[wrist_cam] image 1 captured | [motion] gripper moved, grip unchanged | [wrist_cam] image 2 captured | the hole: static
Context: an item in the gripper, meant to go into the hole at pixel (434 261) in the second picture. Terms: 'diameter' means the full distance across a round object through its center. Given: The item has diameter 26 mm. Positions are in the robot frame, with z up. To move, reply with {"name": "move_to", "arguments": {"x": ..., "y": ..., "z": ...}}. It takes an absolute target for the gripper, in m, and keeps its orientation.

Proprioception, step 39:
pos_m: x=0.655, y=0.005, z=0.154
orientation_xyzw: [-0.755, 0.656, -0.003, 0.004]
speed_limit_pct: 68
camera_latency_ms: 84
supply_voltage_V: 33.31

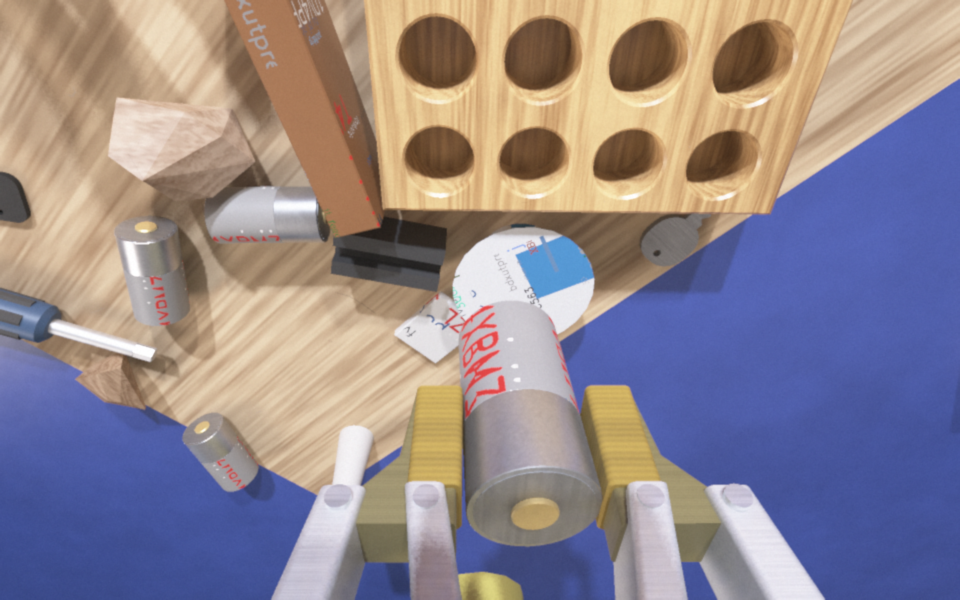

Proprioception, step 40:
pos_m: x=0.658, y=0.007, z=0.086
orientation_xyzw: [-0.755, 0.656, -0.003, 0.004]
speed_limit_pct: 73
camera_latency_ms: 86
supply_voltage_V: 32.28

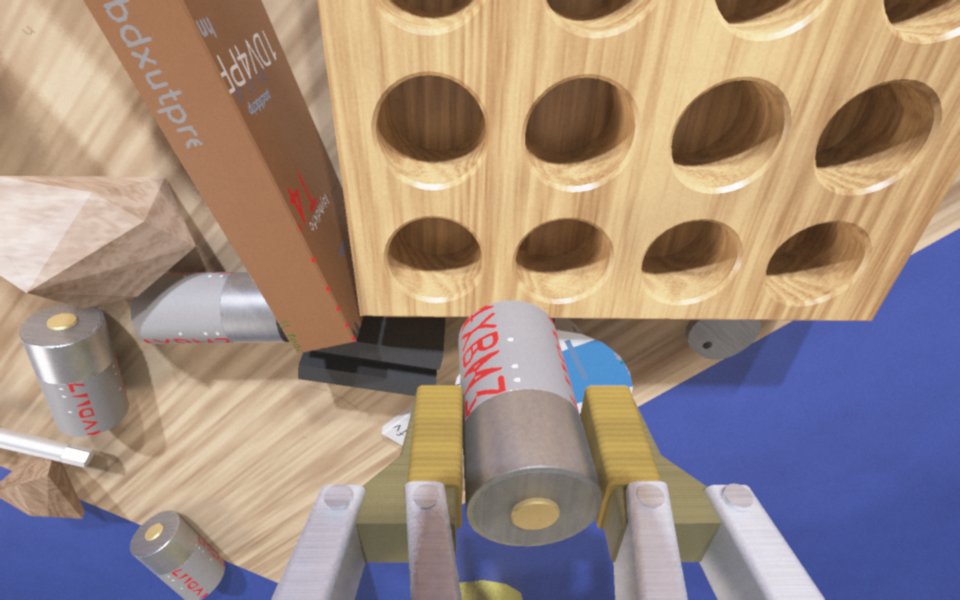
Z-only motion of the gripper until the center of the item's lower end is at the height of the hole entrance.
{"name": "move_to", "arguments": {"x": 0.658, "y": 0.007, "z": 0.064}}
